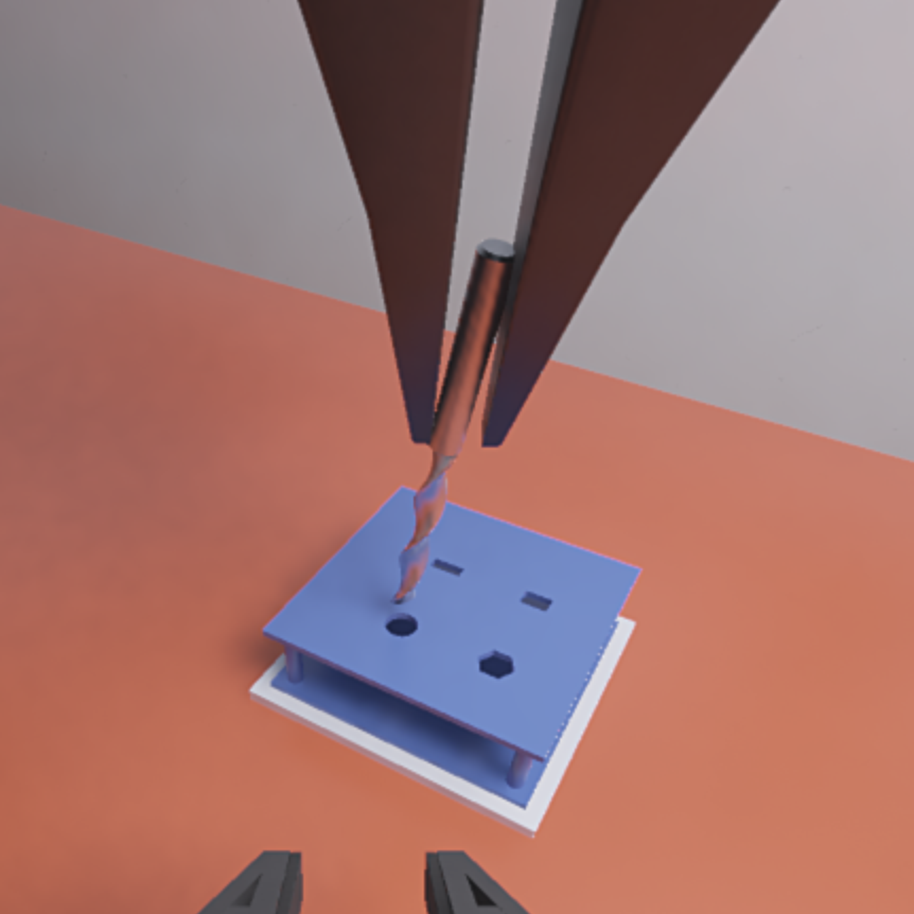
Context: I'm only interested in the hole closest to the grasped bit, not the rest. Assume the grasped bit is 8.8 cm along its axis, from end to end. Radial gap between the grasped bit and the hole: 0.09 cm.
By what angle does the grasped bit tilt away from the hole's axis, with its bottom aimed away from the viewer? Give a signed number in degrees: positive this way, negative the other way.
5
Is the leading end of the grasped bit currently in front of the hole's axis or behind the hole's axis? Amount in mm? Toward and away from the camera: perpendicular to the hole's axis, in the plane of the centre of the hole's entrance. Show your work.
Bottom at (402, 598), hole at (401, 624)
Gap along the axis ≈ 7.1 mm
Pushed straight in, it lands at (401, 617)
Its miss has a component of 7.5 px away from the viewer
Scale that way ≈ 2.53 px/mm
Offset = 7.5 / 2.53 = 3.0 mm
So: 3.0 mm behind
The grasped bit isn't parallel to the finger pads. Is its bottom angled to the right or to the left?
Left
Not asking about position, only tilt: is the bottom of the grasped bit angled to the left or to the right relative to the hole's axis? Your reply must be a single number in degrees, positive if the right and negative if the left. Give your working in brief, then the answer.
Bottom at (402, 598)
50 mm back along its center line: (445, 441)
If it were straight, that would be at (415, 427)
The difference has a component of 31.3 px to the right
At about 4.67 px/mm, that's 31.3 / 4.67 = 6.7 mm
Its upper end leans asin(6.7 / 50) = 8° that way, so its bottom points to the left
So: -8
